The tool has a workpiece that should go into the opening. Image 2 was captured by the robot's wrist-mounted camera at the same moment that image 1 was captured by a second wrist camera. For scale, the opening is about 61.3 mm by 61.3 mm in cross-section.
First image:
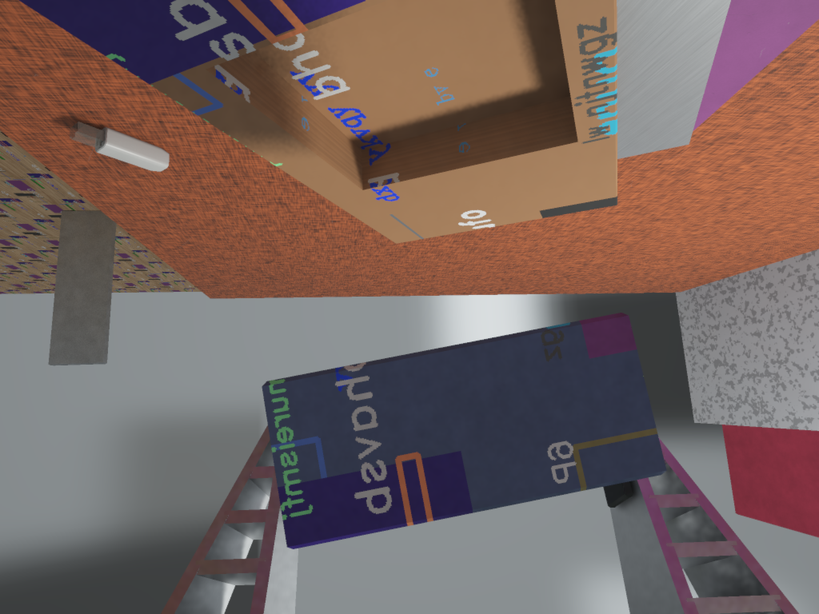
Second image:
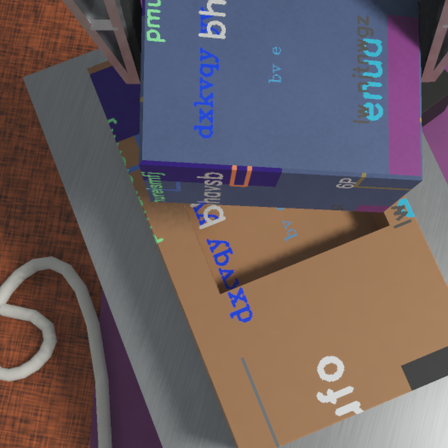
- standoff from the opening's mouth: 52.4 mm
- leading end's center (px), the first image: (435,351)
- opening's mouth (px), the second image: (270,178)

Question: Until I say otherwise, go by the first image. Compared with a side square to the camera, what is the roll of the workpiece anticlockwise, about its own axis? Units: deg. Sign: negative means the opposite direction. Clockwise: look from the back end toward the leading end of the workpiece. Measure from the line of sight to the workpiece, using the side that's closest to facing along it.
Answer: -3

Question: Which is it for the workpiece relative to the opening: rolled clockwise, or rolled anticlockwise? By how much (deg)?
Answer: 22° clockwise

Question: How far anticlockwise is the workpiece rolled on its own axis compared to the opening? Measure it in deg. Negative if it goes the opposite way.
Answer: -22
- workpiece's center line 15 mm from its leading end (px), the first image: (450,425)

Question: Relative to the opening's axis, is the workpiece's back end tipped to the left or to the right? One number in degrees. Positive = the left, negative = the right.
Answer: -8
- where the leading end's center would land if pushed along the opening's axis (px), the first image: (423,115)
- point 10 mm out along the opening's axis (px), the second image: (270,165)
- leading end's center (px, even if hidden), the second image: (270,95)
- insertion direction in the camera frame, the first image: [-0.04, -0.98, 0.18]
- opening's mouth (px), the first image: (420,111)

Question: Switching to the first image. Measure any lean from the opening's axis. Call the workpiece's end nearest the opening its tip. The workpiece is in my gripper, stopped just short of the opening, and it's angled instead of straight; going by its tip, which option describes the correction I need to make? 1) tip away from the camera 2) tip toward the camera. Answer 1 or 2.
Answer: 1

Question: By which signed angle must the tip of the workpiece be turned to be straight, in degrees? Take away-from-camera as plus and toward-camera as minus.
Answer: +4°

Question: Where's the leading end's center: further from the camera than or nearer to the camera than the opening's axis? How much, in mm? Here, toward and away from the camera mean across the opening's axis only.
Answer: 1.7 mm further

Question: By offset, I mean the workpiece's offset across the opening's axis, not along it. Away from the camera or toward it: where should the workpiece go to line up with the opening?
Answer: Toward it
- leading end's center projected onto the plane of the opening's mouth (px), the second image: (272,183)
